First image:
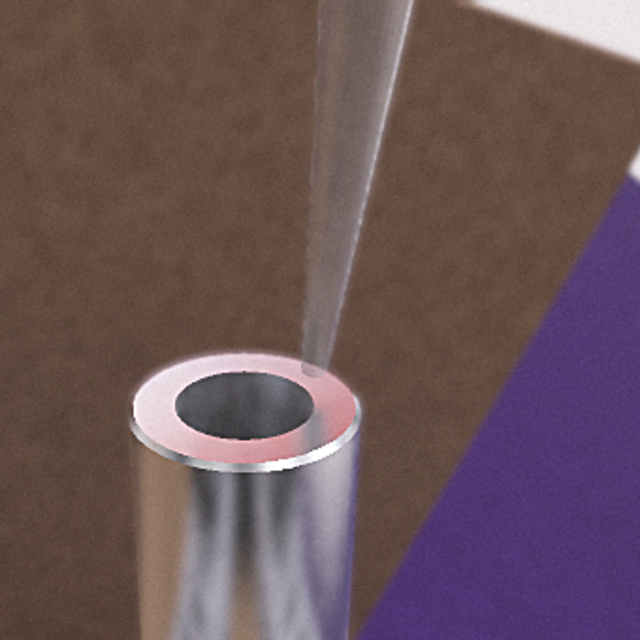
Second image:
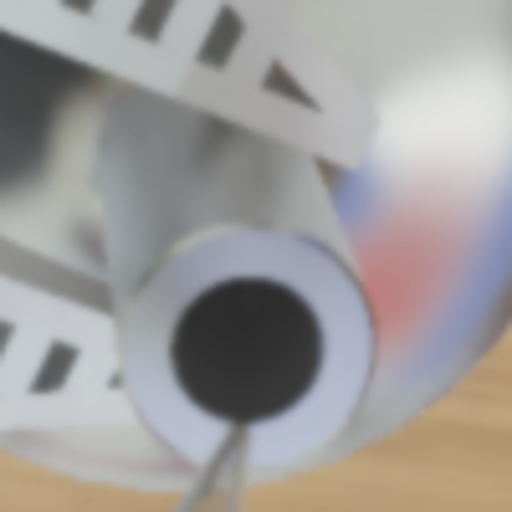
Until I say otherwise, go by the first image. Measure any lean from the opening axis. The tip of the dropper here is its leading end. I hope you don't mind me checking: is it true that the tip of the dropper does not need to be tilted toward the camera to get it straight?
No
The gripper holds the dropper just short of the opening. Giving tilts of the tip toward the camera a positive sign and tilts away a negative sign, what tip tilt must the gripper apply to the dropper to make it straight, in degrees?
+9°
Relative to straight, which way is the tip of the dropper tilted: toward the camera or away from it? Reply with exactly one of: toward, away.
away
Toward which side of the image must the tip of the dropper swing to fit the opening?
Right
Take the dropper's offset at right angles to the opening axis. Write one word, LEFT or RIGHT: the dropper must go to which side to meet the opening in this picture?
LEFT
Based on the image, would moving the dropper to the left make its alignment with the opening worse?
No
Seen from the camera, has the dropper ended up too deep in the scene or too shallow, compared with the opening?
Too deep
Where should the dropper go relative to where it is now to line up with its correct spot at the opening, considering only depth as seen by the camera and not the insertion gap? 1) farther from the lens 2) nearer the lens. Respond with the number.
2
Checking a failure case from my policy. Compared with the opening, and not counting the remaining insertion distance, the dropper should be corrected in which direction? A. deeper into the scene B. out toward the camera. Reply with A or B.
B
